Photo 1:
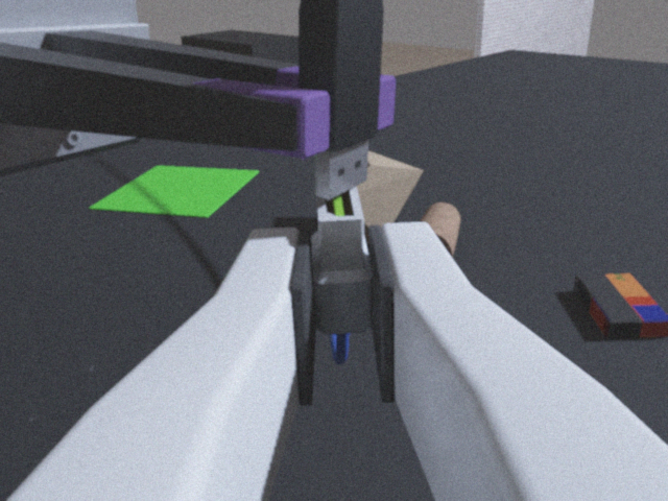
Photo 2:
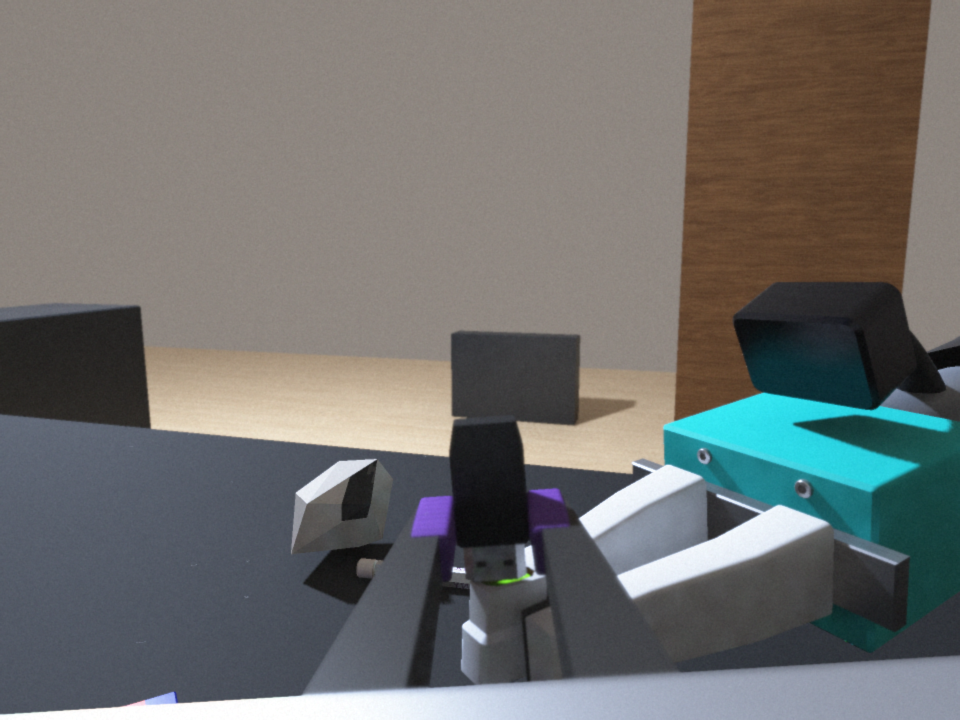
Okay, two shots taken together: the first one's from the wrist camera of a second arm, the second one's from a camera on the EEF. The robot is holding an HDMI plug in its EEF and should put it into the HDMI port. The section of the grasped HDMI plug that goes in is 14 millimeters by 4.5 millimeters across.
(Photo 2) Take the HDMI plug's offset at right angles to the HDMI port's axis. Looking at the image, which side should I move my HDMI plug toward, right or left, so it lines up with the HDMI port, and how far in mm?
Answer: Right, 3.0 mm
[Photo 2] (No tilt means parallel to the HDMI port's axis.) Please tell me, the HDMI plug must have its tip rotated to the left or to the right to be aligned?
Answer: To the left.
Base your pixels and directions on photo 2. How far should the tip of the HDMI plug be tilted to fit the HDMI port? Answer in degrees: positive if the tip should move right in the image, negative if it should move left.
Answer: -6°
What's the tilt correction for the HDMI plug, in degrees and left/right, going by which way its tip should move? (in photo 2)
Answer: 6° left
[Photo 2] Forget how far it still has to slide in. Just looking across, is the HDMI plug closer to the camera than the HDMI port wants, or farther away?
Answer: closer
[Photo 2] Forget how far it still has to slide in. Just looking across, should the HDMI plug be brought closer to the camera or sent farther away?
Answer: farther away
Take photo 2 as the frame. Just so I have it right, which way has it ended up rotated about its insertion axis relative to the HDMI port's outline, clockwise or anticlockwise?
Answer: Clockwise
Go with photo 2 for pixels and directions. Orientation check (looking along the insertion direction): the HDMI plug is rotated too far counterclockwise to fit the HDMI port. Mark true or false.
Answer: False
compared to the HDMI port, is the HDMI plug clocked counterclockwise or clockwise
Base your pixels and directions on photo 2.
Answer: clockwise
